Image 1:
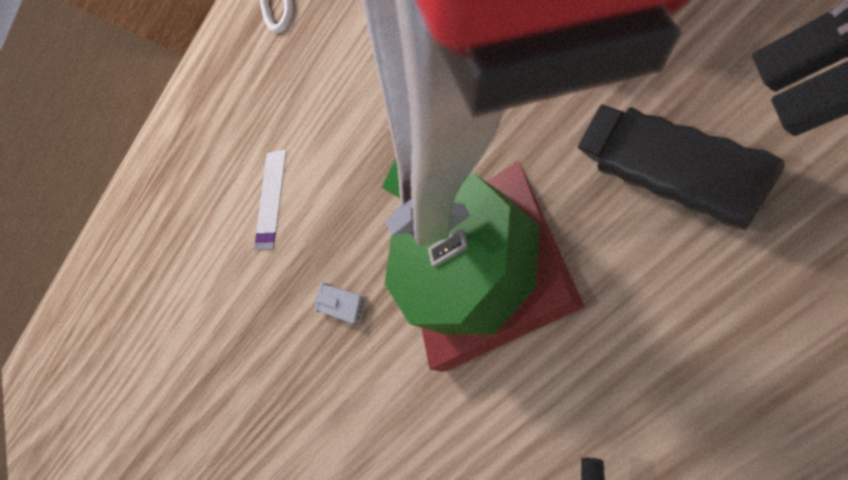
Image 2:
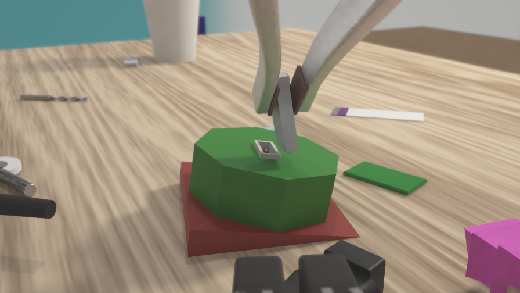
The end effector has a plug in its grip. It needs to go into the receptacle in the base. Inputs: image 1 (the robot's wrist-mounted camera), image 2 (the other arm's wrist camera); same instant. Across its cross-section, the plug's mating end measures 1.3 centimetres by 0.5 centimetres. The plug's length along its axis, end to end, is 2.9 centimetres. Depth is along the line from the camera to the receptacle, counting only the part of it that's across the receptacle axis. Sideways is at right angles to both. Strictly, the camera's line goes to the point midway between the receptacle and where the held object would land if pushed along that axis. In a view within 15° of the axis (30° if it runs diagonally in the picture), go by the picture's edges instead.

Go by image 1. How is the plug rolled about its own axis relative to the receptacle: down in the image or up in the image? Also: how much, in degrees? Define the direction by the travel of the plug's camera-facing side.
Up, 3 degrees

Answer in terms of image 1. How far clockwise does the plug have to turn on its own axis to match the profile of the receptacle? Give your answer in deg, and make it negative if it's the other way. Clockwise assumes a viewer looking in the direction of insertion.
+3

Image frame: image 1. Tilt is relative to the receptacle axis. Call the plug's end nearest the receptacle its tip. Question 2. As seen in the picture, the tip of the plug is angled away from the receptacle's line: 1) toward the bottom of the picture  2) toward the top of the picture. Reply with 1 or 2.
2

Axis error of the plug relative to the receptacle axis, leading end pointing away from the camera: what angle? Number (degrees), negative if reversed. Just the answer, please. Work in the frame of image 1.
+12

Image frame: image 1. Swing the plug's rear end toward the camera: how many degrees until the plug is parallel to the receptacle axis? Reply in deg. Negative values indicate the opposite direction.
-12
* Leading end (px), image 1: (454,219)
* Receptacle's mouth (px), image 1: (446,247)
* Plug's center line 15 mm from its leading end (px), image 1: (429,217)
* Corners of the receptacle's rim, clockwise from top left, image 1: (430,249), (458,232), (462,244), (433,261)
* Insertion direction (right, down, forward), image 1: [0.65, 0.31, 0.70]
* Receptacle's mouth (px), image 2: (267,147)
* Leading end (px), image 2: (287,147)
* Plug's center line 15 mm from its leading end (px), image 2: (281,110)
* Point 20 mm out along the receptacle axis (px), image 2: (275,98)
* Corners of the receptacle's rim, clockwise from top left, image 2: (257,141), (270,142), (277,153), (264,152)
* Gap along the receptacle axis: 3.4 mm
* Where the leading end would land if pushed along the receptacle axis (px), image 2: (286,155)
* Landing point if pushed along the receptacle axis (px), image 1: (460,223)

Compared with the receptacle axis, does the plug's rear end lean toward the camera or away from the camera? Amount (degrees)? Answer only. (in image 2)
Toward, 2 degrees
